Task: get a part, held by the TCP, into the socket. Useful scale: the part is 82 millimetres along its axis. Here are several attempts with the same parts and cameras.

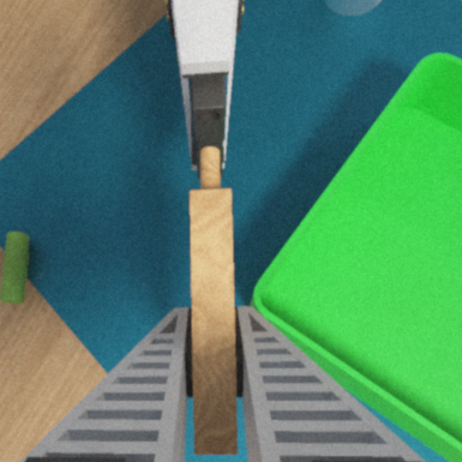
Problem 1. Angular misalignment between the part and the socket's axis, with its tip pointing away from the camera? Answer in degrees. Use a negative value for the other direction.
0
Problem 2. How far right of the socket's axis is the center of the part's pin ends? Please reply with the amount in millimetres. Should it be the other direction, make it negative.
0.0
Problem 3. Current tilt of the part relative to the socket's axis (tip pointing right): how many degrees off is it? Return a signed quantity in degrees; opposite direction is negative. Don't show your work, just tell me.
0
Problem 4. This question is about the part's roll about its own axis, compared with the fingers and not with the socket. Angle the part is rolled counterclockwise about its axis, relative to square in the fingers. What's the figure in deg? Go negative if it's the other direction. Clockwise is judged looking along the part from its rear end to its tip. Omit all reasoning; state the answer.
0
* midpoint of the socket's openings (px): (209, 149)
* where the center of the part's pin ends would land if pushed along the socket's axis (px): (209, 149)
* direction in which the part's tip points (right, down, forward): [-0.01, -0.99, 0.12]

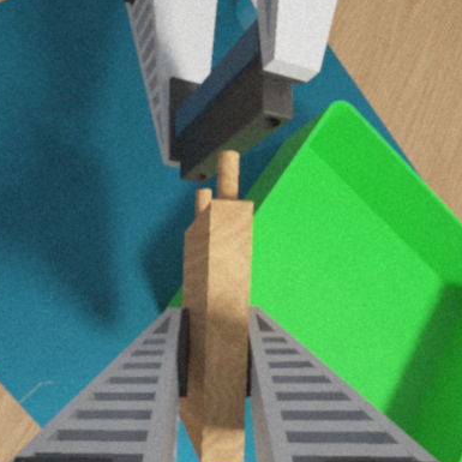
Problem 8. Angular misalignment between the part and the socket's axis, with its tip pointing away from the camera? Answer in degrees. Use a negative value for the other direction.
-5
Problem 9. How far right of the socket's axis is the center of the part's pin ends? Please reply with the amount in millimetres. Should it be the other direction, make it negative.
-4.0
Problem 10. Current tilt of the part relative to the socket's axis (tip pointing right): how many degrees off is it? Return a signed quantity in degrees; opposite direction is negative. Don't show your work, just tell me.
2
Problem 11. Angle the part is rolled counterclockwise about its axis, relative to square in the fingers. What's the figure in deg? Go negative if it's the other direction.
-10
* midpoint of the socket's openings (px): (227, 153)
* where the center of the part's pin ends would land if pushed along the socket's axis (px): (214, 164)
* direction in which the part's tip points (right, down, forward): [0.03, -1.00, -0.01]

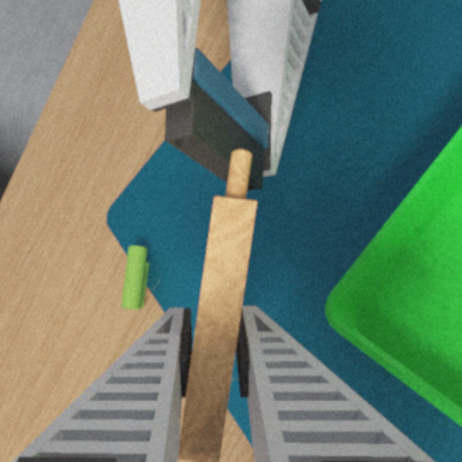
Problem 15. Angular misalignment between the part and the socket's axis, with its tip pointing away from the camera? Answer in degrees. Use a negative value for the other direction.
-4
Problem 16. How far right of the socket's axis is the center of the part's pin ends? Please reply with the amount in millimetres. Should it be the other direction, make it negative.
6.0
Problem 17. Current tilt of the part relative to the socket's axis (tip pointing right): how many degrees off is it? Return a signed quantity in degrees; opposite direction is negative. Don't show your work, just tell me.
6
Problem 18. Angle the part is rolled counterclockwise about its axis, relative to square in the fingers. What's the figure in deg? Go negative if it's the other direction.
1
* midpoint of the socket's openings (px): (219, 167)
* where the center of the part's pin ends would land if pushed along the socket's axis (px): (238, 163)
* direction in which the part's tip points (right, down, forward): [0.14, -0.99, -0.01]

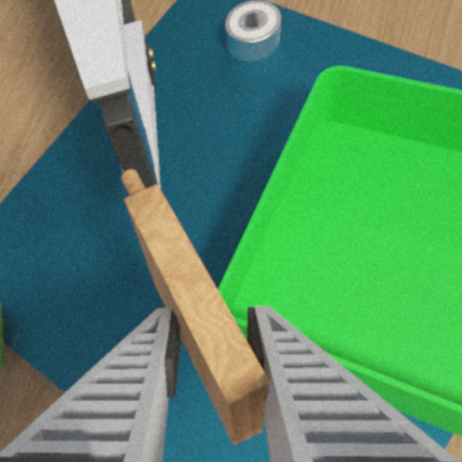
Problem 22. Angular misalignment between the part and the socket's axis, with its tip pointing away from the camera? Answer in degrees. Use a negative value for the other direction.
11
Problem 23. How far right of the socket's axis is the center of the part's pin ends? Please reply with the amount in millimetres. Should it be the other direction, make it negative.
-1.4
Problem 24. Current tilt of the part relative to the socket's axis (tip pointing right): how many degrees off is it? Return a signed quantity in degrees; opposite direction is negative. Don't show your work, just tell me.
-12
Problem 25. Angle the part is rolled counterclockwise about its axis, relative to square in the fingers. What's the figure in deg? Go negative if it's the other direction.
4
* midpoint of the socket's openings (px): (135, 167)
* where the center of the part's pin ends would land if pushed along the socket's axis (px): (133, 177)
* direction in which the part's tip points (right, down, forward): [-0.39, -0.80, 0.46]
